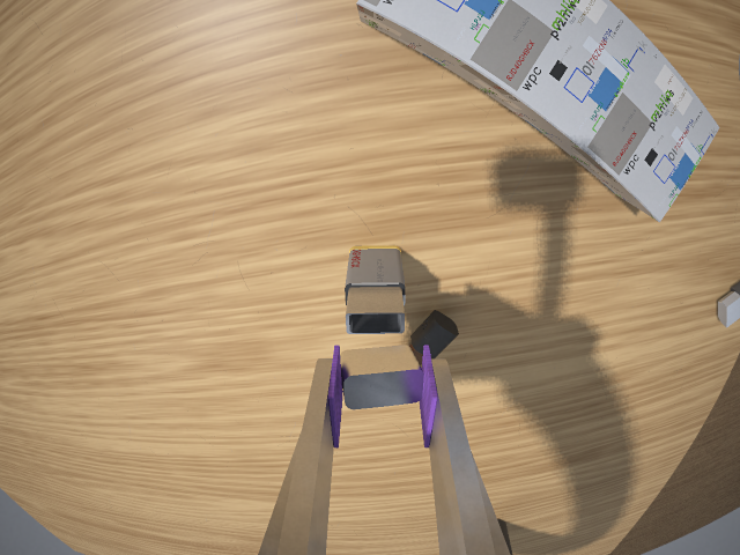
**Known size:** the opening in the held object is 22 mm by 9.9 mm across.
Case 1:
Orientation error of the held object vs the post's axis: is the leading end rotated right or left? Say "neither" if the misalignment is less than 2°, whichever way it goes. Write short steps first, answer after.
Leading end at [375, 363]
10 mm back along its center line: [381, 378]
If it were straight, that would be at [376, 383]
The difference has a component of 5.1 px right
At about 3.13 px/mm, that's 5.1 / 3.13 = 1.6 mm
Its tail end leans asin(1.6 / 10) = 9° that way, so its leading end points left
Final answer: Left

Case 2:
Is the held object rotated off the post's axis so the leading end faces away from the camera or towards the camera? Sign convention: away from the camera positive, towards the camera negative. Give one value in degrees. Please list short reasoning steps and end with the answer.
Leading end at [375, 363]
10 mm back along its center line: [381, 378]
If it were straight, that would be at [376, 383]
The difference has a component of 4.3 px towards the camera
At about 2.22 px/mm, that's 4.3 / 2.22 = 1.9 mm
Its tail end leans asin(1.9 / 10) = 11° that way, so its leading end points away from the camera
Final answer: +11

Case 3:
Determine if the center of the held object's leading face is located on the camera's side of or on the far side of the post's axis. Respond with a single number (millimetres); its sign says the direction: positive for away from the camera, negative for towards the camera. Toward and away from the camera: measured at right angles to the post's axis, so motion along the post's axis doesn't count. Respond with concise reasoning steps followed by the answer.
Leading end at [375, 363], post at [375, 323]
Gap along the axis ≈ 16.1 mm
Pushed straight on, it lands at [375, 334]
Its miss has a component of 11.1 px away from the camera
Scale that way ≈ 2.17 px/mm
Offset = 11.1 / 2.17 = 5.1 mm
Final answer: +5.1

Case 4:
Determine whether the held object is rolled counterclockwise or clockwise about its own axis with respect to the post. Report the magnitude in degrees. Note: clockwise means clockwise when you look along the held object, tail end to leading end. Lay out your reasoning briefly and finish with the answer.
Across its leading end, its midline runs from [339, 366] to [411, 359]
Matched to the post, that would run from [339, 367] to [411, 359]
So it's rolled about 1° clockwise
Final answer: Clockwise, 1°

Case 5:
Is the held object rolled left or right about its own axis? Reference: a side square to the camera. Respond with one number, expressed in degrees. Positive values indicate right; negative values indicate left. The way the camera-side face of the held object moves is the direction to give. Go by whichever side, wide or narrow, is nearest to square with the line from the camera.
+15

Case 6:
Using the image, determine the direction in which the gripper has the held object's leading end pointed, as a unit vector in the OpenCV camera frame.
[-0.16, -0.32, 0.93]

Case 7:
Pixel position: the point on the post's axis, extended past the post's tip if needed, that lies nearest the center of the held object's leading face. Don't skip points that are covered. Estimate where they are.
[375, 351]
